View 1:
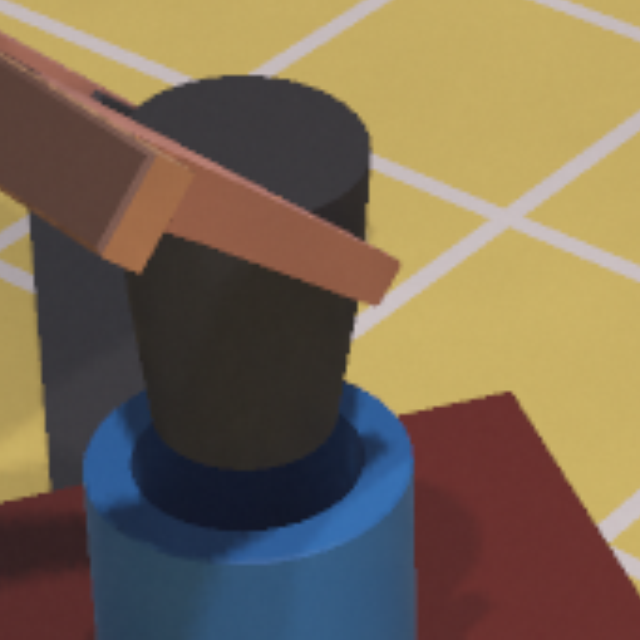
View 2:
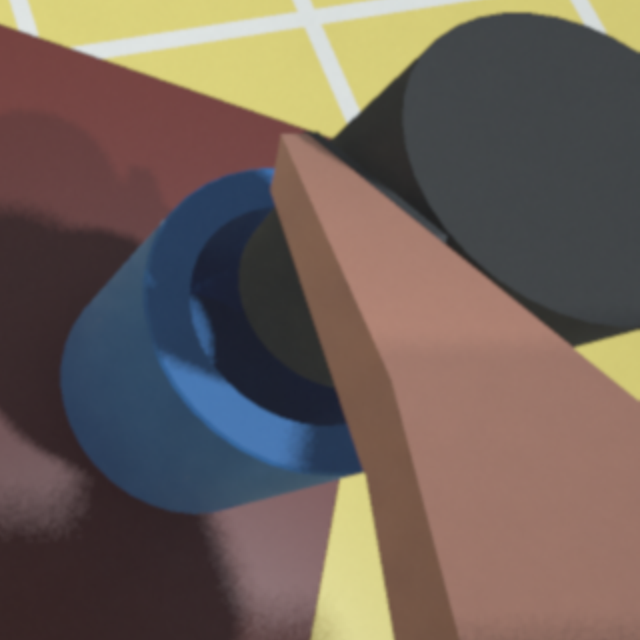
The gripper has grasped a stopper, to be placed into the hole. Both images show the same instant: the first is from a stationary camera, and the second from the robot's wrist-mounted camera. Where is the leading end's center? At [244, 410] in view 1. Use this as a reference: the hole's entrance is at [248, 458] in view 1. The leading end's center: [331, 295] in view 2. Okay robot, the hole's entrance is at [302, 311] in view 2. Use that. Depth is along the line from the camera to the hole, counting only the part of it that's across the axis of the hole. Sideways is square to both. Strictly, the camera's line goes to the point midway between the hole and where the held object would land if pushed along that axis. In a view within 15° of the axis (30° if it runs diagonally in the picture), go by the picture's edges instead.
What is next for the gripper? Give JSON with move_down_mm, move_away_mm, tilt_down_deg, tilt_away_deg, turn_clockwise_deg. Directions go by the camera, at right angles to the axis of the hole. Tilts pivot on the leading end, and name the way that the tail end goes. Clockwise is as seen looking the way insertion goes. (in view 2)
{"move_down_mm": -0.1, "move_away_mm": 0.1, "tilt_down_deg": -1, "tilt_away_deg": -3, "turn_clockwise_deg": 0}
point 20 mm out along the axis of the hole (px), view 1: [241, 315]
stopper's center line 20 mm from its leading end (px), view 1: [244, 268]
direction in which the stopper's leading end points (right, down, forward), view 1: [-0.04, 0.78, 0.62]
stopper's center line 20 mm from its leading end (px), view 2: [443, 231]
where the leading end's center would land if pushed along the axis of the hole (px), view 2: [303, 312]
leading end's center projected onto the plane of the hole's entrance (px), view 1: [247, 458]
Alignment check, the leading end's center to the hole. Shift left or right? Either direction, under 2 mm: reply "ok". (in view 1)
ok
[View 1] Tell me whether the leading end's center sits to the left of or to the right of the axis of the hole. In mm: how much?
0 mm
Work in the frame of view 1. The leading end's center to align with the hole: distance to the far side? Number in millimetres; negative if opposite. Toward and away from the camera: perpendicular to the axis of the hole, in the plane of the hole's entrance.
0
